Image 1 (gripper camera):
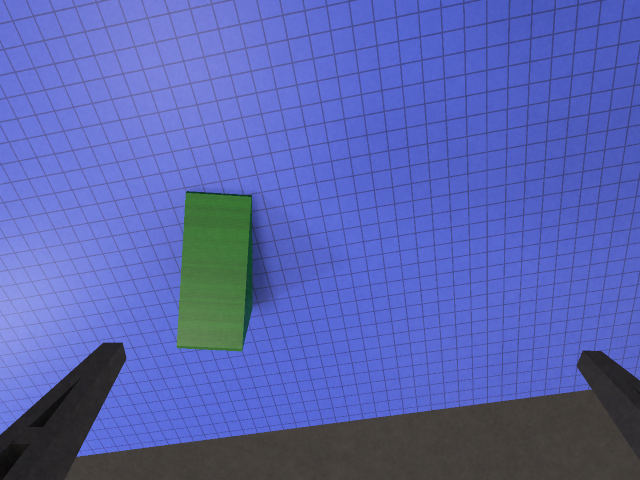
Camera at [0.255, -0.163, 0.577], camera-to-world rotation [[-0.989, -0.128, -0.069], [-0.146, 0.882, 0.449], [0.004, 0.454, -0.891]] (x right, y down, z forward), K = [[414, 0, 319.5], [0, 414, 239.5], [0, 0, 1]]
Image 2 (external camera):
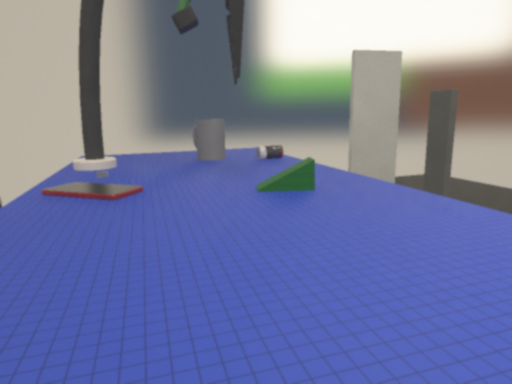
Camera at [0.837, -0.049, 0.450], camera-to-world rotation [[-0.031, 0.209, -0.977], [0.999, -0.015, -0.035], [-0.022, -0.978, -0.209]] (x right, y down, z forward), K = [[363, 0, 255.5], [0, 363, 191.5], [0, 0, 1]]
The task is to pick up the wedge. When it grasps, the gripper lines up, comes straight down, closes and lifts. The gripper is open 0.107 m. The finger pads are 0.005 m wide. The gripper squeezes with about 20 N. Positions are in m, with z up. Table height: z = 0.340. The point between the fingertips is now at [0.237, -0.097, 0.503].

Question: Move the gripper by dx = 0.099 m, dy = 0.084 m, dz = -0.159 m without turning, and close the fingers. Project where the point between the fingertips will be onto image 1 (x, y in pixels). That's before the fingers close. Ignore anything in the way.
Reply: [163, 264]

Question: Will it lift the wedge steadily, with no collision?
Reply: No

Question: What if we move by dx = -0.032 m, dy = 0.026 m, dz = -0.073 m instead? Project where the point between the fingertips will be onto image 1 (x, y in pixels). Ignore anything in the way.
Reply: [404, 288]

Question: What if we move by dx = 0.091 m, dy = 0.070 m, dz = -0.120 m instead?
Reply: [152, 280]

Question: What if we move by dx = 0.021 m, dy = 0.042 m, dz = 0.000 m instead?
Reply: [253, 461]

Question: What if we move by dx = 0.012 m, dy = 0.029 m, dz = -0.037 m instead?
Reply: [295, 340]
